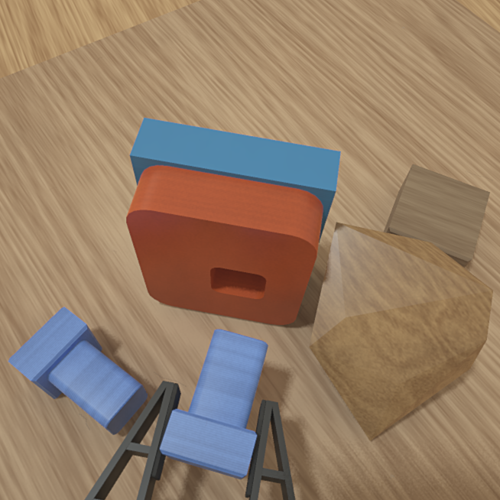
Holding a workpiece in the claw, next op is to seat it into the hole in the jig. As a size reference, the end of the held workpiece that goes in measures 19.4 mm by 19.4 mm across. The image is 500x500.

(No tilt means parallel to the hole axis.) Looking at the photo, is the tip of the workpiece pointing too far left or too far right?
It's pointing too far right.
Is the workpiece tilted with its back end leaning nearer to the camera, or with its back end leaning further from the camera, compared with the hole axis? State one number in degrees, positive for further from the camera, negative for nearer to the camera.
+4
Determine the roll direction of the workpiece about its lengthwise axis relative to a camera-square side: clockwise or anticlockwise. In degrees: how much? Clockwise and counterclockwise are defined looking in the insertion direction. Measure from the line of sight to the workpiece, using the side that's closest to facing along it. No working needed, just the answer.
4° anticlockwise
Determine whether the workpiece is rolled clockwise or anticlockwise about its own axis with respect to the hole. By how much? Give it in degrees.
0°
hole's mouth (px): [237, 283]
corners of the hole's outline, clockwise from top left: [209, 265], [267, 276], [263, 300], [211, 290]
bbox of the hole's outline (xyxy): [209, 265, 267, 300]
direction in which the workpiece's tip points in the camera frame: [0.27, -0.88, 0.40]
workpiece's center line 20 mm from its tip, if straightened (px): [230, 397]
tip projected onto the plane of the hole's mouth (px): [252, 286]
